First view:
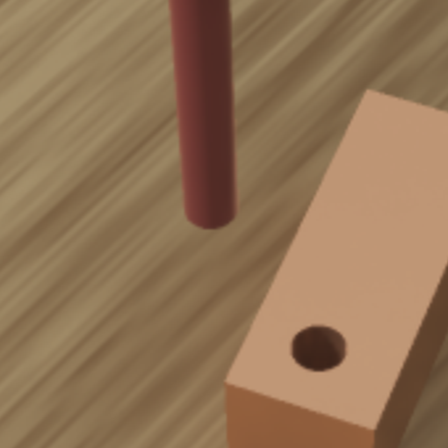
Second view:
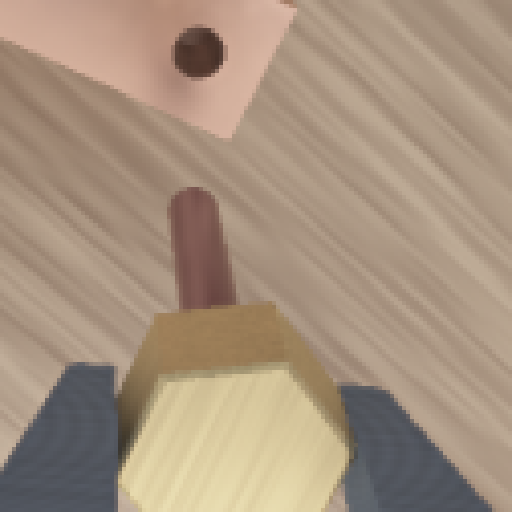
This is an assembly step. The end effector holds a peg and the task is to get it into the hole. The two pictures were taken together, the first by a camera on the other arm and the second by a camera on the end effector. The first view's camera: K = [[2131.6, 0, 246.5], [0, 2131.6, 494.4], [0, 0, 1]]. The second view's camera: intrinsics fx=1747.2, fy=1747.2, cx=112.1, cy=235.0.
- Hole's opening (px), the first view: (318, 348)
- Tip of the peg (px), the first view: (211, 207)
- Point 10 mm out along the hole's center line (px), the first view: (319, 297)
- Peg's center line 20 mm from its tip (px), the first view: (204, 83)
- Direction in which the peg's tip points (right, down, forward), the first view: [0.02, 0.50, 0.86]
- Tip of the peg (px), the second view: (193, 211)
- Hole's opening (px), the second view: (198, 53)
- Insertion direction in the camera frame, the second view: [0.00, -0.35, 0.94]
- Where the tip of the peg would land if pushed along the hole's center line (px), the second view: (185, 144)
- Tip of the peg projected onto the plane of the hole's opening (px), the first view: (218, 343)
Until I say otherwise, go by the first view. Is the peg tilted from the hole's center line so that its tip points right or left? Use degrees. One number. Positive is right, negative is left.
0
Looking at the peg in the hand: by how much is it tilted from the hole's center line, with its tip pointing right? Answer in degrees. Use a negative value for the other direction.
0
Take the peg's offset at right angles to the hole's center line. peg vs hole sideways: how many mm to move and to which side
12 mm, right
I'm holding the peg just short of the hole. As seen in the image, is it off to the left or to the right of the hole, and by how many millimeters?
To the left, 12 mm
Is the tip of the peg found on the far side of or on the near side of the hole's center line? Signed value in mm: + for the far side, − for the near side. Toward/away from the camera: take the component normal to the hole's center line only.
1
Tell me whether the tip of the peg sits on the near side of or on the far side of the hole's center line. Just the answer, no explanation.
Far side
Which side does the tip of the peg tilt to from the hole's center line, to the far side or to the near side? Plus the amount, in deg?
1° to the far side
